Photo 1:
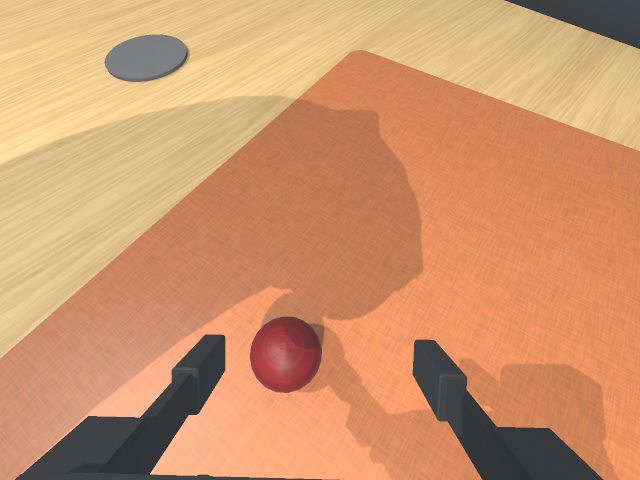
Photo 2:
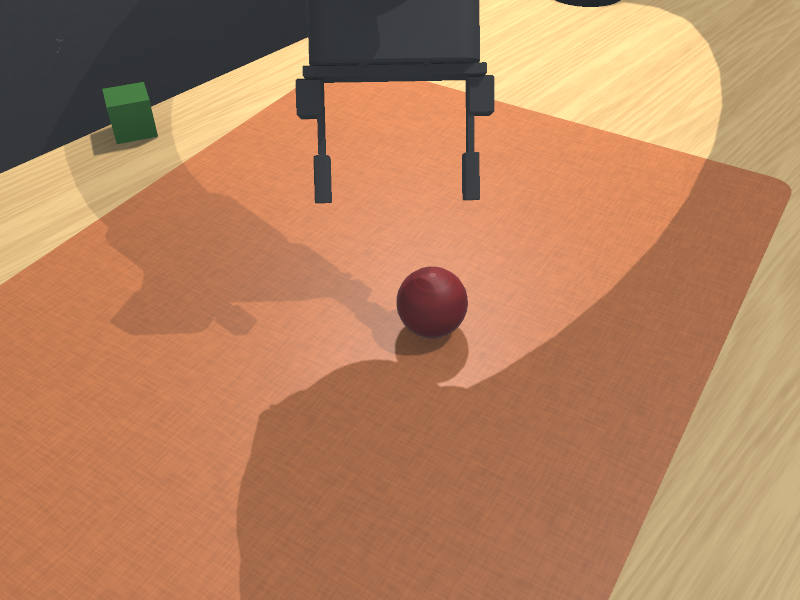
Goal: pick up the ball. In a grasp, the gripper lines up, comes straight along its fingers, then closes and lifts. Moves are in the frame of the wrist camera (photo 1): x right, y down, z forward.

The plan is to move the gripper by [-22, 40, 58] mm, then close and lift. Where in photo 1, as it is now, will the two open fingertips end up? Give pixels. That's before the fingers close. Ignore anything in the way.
[220, 382] and [345, 385]

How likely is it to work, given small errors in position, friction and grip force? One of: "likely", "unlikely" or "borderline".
borderline
